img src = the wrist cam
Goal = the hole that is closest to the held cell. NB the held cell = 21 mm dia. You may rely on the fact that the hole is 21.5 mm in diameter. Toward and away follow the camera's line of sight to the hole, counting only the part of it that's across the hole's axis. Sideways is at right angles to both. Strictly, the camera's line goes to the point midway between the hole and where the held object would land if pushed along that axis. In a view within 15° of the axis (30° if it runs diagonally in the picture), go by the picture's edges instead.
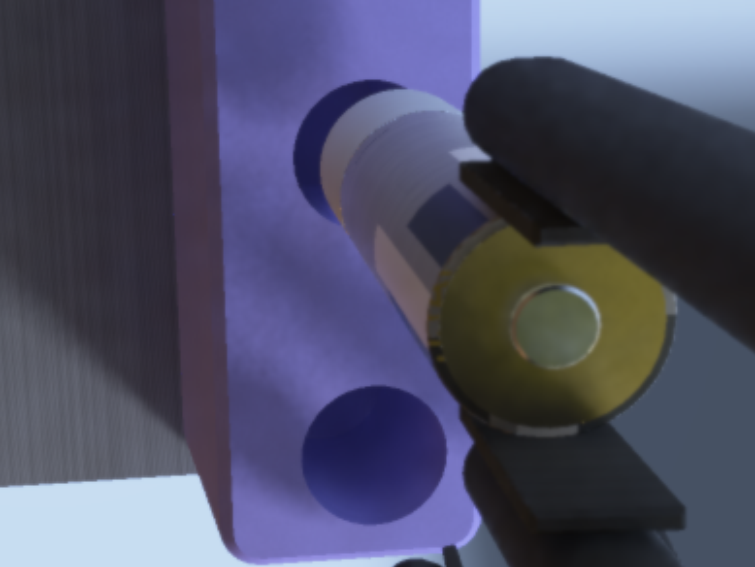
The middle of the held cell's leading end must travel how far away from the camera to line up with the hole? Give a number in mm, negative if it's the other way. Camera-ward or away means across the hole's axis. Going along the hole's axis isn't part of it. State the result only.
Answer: -1.2
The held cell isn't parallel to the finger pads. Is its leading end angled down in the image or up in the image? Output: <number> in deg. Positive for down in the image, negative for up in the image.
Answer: 0
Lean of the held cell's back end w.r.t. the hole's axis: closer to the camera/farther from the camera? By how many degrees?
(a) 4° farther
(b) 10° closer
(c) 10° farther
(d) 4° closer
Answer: d
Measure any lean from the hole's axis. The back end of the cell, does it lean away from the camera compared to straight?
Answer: No
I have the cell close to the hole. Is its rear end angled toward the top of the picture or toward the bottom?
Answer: Bottom
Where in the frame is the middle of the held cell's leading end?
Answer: (398,166)
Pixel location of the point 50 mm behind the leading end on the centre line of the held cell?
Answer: (493,263)
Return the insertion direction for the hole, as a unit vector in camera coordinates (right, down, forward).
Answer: [-0.03, -0.17, 0.98]
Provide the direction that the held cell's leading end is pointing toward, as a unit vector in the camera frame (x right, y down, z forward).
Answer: [0.06, -0.20, 0.98]
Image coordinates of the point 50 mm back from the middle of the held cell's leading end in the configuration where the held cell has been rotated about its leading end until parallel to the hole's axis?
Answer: (538,249)
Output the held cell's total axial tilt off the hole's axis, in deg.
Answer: 5°
